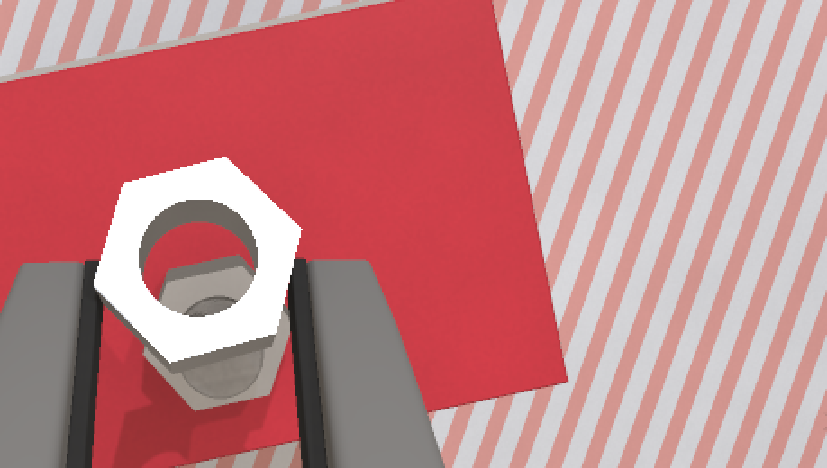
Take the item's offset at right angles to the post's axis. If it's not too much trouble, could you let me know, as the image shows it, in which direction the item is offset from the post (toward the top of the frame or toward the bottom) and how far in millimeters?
Toward the top of the frame, 16.4 mm

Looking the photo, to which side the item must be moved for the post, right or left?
Right

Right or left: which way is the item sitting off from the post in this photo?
left

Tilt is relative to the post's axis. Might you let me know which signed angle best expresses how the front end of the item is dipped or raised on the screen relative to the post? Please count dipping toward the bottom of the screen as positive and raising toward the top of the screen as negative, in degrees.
+22°
